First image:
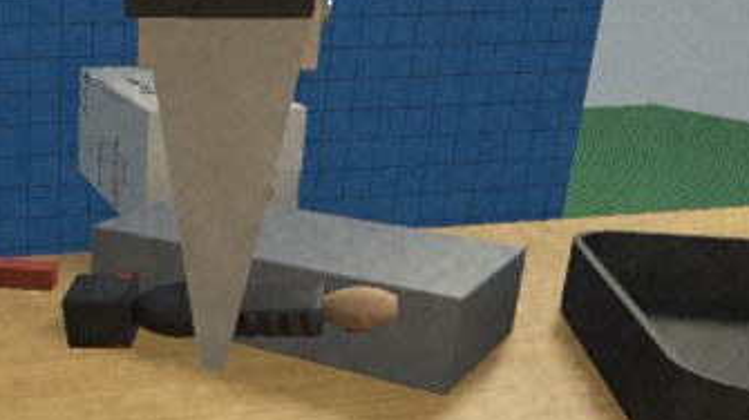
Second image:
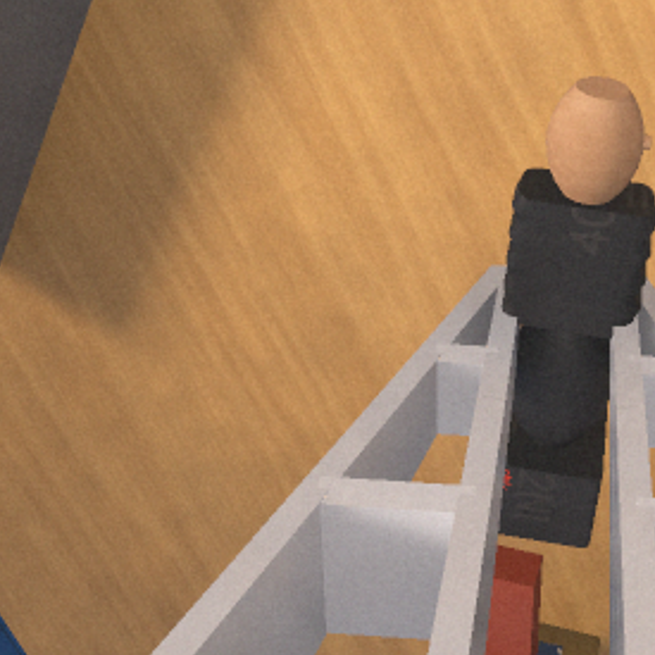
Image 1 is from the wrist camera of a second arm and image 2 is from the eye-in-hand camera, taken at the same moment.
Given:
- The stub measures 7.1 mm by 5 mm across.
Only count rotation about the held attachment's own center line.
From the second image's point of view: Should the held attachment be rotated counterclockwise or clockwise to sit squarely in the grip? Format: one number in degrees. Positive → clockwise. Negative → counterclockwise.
-3.3

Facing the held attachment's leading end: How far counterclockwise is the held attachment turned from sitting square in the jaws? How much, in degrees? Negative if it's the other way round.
3.3
